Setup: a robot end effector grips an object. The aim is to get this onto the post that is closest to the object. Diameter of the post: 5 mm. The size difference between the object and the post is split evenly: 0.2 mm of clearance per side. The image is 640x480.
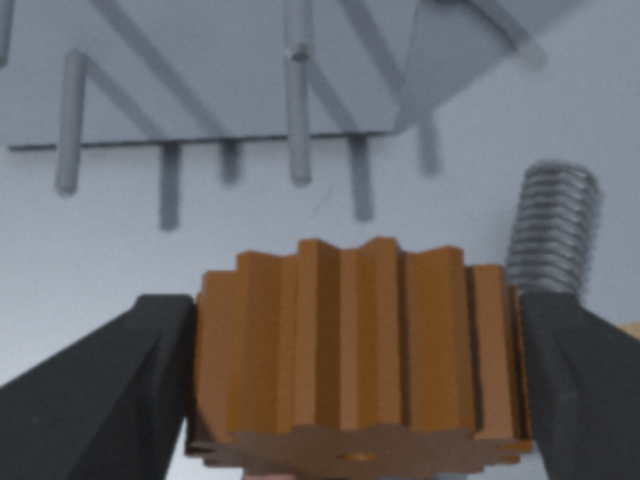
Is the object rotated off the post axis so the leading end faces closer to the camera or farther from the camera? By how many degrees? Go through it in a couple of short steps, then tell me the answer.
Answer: Leading end at [356, 297]
20 mm back along its center line: [357, 444]
If it were straight, that would be at [367, 445]
The difference has a component of 0.5 px closer to the camera
At about 1.21 px/mm, that's 0.5 / 1.21 = 0.4 mm
Its rear end leans asin(0.4 / 20) = 1° that way, so its leading end points farther from the camera
Answer: 1° farther

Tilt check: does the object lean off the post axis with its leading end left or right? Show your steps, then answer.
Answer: Leading end at [356, 297]
20 mm back along its center line: [357, 444]
If it were straight, that would be at [367, 445]
The difference has a component of 10.3 px left
At about 7.68 px/mm, that's 10.3 / 7.68 = 1.3 mm
Its rear end leans asin(1.3 / 20) = 4° that way, so its leading end points right
Answer: right

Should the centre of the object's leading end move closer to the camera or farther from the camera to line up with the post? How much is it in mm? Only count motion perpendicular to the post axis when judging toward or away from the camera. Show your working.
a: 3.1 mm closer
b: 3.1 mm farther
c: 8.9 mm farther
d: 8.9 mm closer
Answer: Leading end at [356, 297], post at [300, 57]
Gap along the axis ≈ 42.4 mm
Pushed straight on, it lands at [337, 44]
Its miss has a component of 10.6 px closer to the camera
Scale that way ≈ 3.41 px/mm
Offset = 10.6 / 3.41 = 3.1 mm
Answer: b
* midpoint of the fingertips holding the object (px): [355, 334]
